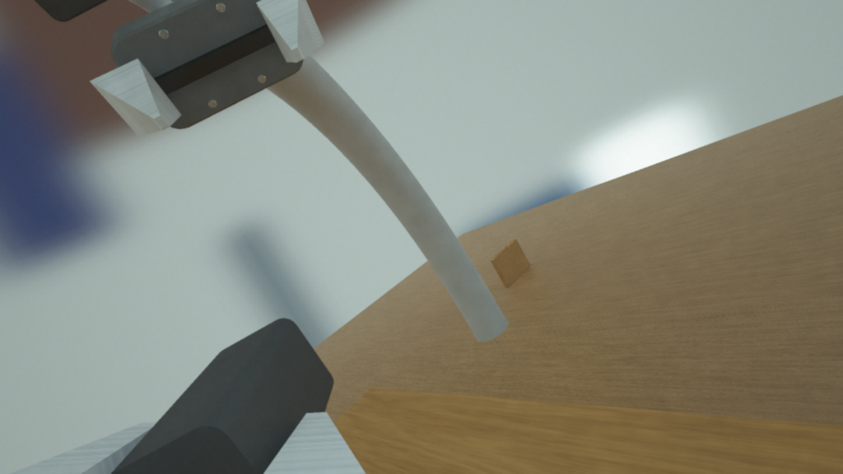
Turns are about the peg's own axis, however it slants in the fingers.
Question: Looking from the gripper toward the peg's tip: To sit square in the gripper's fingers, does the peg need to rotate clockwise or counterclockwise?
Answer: Clockwise
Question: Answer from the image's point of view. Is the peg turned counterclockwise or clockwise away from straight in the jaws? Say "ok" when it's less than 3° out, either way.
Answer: Counterclockwise
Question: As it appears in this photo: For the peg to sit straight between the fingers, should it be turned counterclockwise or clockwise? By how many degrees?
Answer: Clockwise, 27°
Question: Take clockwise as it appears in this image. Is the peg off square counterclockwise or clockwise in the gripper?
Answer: Counterclockwise
